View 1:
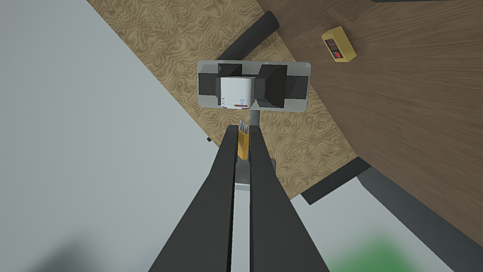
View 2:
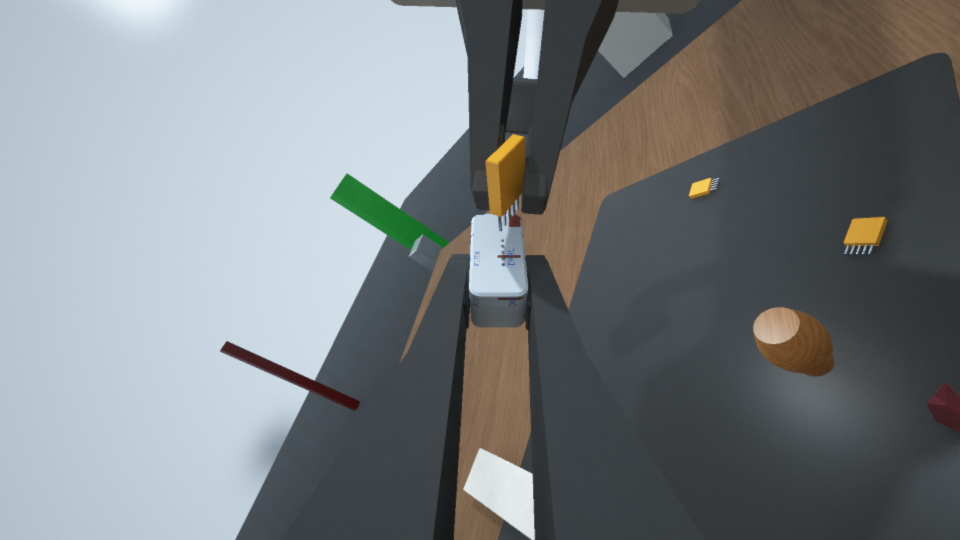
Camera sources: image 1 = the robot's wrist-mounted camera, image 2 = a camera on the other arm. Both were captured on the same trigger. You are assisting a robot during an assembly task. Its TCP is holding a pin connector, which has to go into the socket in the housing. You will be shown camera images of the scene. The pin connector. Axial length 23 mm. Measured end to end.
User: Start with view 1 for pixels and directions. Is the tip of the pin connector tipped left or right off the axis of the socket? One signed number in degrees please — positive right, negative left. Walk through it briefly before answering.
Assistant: Tip at [244, 122]
20 mm back along its center line: [241, 151]
If it were straight, that would be at [243, 151]
The difference has a component of 2.2 px left
At about 1.53 px/mm, that's 2.2 / 1.53 = 1.4 mm
Its back end leans asin(1.4 / 20) = 4° that way, so its tip points right
Answer: 4

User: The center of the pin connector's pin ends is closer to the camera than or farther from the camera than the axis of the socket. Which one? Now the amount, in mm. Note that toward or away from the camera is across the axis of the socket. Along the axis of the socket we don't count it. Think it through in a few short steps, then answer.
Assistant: View 1: tip at [244, 122], socket at [242, 104]
View 2: tip at [509, 219], socket at [503, 252]
Let g be the gap along the axis, d the offset away from view 1's camera, and s the offset to the right in view 1
s ≈ 1.2 mm
In view 1 it looks 11.0 mm out along the axis: 0.99 g - 0.15 d = 11.0
In view 2 it looks 9.2 mm out along the axis: 0.7 g - 0.71 d - 0.07 s = 9.2
Solving: g = 10.7 mm, d = -2.5 mm
Answer: closer, 2.5 mm

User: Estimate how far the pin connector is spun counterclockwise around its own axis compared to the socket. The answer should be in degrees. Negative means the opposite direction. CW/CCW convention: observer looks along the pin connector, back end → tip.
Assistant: -30

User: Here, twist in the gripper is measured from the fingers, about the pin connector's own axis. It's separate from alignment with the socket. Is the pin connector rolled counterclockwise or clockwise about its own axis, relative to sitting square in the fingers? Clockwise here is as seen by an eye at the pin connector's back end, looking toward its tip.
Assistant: clockwise

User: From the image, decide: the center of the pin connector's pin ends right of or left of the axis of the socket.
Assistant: right

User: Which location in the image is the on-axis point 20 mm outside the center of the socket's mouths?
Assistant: [241, 134]

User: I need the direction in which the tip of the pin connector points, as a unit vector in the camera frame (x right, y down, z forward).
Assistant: [0.10, -0.96, -0.28]

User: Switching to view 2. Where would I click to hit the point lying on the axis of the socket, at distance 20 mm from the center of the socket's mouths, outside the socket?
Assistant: [504, 198]

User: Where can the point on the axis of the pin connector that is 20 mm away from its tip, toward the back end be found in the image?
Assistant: [506, 157]

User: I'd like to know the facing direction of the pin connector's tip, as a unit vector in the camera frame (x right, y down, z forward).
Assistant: [0.09, 0.69, 0.72]

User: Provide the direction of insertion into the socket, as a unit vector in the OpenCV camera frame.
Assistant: [0.02, 0.67, 0.74]

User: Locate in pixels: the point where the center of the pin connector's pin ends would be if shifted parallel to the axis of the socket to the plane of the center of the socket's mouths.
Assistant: [508, 246]

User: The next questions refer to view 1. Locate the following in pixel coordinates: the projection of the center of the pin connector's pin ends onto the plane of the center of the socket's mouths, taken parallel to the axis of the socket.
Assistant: [244, 104]

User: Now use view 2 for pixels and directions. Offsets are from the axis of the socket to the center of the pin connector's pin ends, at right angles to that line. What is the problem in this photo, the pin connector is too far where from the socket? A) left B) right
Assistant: B

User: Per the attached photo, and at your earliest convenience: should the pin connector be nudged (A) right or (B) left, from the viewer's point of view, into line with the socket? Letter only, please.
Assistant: B
